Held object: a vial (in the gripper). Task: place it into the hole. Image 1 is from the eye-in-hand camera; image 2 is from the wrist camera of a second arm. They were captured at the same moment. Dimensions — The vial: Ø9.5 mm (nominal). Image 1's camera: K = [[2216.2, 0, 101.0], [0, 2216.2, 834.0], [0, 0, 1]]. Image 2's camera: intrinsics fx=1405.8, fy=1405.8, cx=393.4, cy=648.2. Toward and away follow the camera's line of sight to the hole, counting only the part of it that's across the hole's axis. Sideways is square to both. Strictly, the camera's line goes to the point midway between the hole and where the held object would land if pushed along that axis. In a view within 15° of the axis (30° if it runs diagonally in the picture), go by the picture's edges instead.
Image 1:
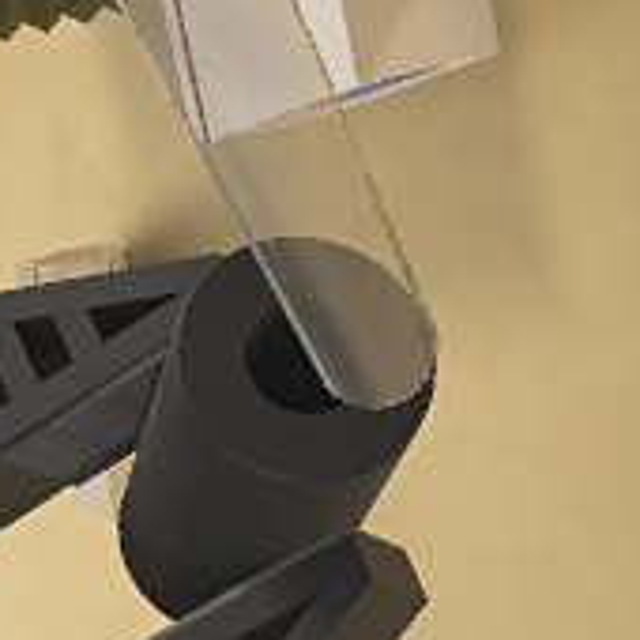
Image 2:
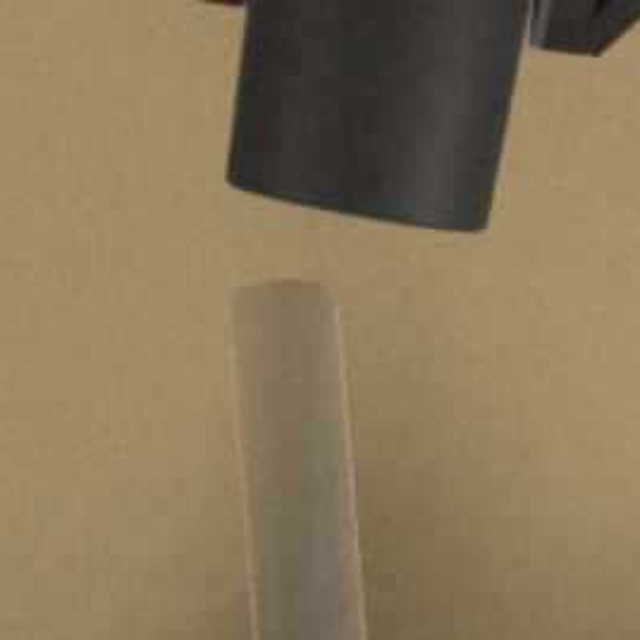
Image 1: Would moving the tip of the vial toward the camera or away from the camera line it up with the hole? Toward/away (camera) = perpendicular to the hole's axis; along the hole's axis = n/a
Away
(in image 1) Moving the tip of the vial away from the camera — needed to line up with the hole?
Yes
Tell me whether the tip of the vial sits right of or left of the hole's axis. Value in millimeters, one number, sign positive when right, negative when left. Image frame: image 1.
5
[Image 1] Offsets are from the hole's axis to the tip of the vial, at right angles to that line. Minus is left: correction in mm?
-5 mm
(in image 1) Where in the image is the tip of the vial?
(381,358)
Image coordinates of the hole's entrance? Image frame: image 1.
(305,356)
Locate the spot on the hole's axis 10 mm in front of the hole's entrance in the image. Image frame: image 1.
(330,300)
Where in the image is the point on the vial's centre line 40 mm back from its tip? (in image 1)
(229,43)
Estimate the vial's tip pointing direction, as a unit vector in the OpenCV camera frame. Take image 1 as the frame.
[0.35, 0.29, 0.89]
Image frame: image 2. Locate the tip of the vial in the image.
(281,294)
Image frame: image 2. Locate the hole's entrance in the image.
(356,207)
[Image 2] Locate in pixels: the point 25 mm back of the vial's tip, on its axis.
(305,583)
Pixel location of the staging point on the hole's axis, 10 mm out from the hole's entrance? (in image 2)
(336,328)
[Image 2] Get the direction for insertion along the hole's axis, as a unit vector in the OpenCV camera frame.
[0.18, -0.92, -0.35]
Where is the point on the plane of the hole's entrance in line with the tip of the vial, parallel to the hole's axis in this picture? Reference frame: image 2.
(296,194)
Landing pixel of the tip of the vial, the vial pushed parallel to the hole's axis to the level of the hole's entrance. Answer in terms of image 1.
(358,402)
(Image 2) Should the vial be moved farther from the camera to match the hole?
No
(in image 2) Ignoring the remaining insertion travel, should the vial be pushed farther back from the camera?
No.
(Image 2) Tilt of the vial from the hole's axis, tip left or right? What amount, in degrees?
Left, 13°
